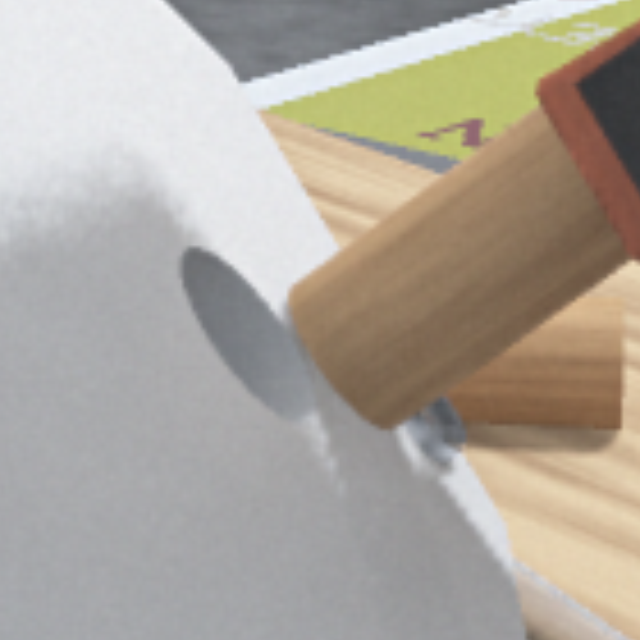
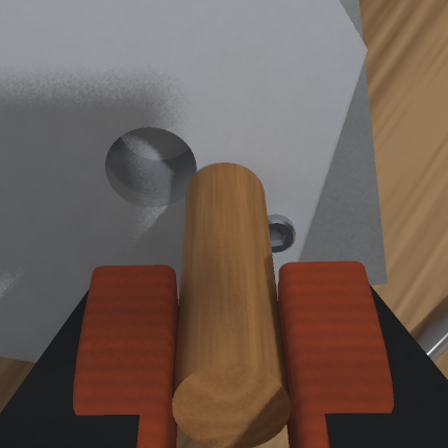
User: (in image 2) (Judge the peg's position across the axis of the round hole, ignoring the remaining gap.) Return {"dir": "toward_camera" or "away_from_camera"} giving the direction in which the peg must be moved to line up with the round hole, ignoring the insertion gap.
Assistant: {"dir": "toward_camera"}

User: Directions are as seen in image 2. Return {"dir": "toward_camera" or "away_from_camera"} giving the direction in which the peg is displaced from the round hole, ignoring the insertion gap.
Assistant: {"dir": "away_from_camera"}

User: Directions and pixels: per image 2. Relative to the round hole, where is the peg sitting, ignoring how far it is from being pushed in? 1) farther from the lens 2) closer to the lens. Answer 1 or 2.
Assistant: 1

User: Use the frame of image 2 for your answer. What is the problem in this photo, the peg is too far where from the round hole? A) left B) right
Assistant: B

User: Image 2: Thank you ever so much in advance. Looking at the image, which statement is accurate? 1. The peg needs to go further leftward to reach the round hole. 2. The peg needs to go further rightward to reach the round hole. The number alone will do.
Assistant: 1

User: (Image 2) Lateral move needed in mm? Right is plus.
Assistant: -11.5 mm
